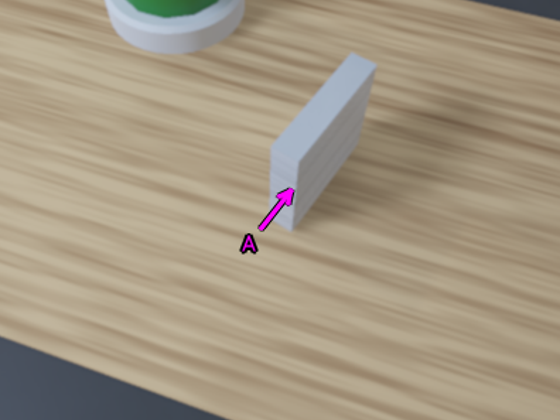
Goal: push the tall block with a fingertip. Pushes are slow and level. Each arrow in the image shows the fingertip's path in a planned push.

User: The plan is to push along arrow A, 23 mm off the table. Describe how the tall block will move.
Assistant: It slides along with almost no turn.
